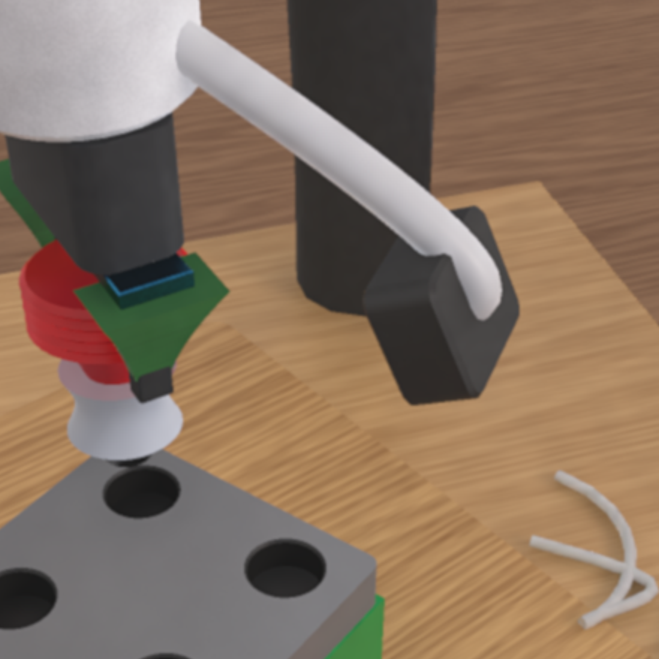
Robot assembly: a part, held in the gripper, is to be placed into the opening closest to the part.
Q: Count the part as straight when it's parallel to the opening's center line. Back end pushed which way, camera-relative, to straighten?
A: Toward the camera.

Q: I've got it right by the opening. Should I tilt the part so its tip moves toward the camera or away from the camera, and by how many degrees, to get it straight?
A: Tip away from the camera, 3°

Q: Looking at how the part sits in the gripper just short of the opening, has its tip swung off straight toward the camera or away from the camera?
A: Its tip has swung 3° toward the camera.

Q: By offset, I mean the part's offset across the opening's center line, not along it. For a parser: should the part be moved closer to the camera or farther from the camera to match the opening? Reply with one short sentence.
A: It should be moved closer to the camera.

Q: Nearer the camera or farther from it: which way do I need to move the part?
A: Nearer the camera.

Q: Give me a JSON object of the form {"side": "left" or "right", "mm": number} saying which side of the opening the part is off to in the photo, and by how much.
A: {"side": "left", "mm": 3}

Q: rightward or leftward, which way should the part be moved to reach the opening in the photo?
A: rightward

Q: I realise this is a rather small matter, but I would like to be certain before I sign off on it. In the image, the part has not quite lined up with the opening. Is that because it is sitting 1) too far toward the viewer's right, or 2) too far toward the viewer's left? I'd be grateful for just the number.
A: 2
